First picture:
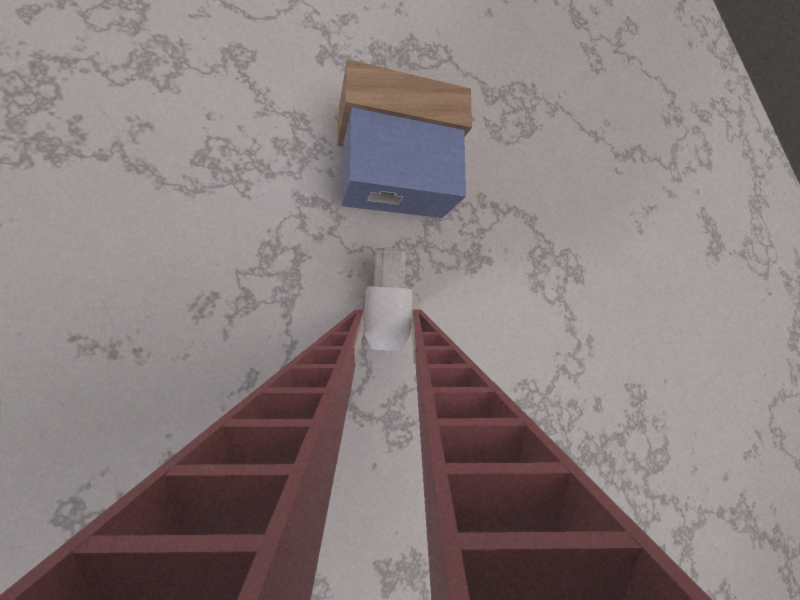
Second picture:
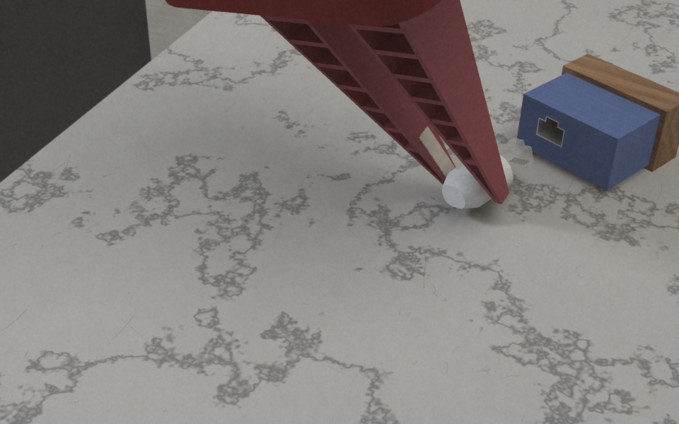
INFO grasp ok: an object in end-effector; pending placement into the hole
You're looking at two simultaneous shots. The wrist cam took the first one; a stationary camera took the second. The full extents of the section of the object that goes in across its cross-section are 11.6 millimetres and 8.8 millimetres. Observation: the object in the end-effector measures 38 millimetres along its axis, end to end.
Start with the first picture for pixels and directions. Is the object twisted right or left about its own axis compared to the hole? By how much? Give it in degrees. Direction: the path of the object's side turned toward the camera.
16 degrees left

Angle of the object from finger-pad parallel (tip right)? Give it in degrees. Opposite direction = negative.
+3

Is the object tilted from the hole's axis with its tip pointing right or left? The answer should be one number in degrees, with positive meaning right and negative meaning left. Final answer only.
+3

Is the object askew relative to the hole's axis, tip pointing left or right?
right

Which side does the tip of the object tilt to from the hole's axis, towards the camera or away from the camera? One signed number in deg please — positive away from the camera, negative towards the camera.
-7

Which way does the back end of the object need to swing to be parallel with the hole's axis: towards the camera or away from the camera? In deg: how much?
7 degrees towards
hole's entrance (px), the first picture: [385, 198]
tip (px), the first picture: [391, 249]
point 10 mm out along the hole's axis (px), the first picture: [384, 222]
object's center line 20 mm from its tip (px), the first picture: [388, 301]
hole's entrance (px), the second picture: [550, 132]
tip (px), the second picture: [521, 151]
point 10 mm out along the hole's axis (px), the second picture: [534, 140]
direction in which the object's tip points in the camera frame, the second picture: [0.75, -0.47, 0.48]
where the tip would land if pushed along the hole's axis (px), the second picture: [555, 132]
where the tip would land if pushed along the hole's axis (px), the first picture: [391, 198]

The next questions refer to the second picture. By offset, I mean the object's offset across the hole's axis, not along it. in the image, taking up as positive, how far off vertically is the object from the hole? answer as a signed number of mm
-1.2 mm

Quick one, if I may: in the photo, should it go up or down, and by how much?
Up, 1.2 mm
